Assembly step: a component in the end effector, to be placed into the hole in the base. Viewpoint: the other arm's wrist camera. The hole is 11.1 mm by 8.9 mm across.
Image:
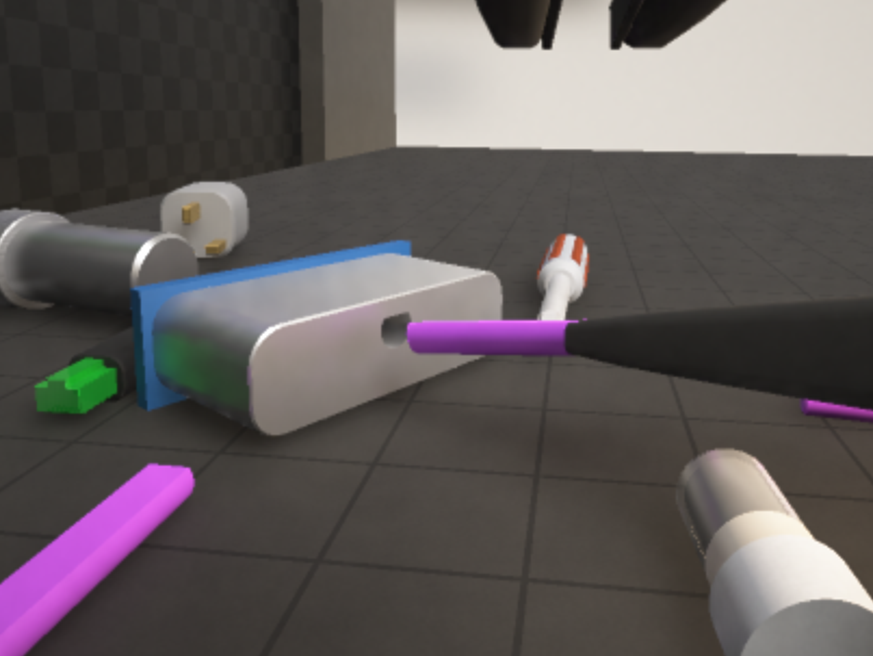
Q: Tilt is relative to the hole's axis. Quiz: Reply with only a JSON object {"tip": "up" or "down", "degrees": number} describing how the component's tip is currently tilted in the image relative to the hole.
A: {"tip": "down", "degrees": 12}
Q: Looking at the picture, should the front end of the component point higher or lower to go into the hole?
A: higher
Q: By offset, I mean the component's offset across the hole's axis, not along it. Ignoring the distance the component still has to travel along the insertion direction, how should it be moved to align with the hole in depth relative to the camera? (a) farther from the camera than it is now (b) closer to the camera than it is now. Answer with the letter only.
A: a
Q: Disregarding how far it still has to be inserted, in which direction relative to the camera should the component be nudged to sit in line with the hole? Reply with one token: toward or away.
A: away
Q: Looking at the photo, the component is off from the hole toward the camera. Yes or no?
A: Yes
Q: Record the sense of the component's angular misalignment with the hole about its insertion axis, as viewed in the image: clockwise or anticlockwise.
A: clockwise
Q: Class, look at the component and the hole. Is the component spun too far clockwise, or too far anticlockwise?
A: clockwise
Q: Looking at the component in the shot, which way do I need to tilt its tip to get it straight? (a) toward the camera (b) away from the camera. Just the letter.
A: b
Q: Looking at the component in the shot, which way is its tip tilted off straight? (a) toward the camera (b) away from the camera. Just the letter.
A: a
